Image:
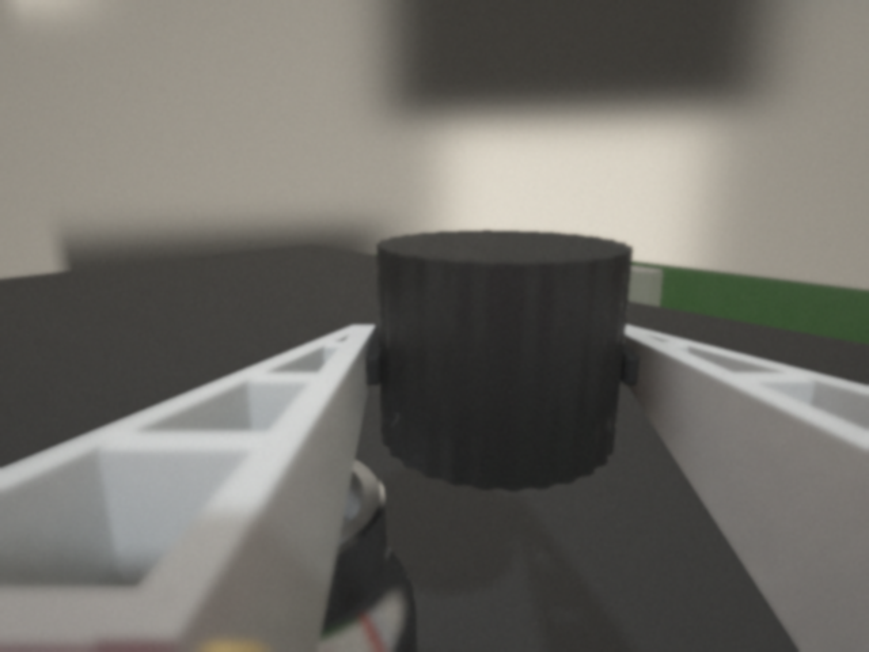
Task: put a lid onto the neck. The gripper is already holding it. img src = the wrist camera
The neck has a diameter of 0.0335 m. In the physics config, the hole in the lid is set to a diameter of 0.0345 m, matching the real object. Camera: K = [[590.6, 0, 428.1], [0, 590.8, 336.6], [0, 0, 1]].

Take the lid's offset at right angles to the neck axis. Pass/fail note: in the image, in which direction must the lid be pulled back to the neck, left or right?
Left
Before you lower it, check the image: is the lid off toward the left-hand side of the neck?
No
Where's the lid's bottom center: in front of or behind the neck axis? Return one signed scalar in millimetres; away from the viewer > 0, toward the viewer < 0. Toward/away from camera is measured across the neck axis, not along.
12
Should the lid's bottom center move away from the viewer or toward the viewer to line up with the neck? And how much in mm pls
toward, 12 mm
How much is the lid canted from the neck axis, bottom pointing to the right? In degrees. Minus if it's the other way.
-1
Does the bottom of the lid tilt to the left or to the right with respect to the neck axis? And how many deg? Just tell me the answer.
left, 1 degree
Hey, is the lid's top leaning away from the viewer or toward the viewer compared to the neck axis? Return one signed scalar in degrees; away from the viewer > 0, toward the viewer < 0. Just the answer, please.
0
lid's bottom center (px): [495, 430]
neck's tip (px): [271, 499]
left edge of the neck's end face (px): [158, 505]
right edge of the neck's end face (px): [380, 493]
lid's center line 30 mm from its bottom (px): [501, 253]
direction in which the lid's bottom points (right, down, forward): [0.00, 0.96, 0.28]
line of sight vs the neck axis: 59 degrees
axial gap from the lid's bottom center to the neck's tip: 4 mm
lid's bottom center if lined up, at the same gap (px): [268, 477]
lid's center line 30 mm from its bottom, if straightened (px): [498, 253]
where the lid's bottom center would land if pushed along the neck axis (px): [494, 450]
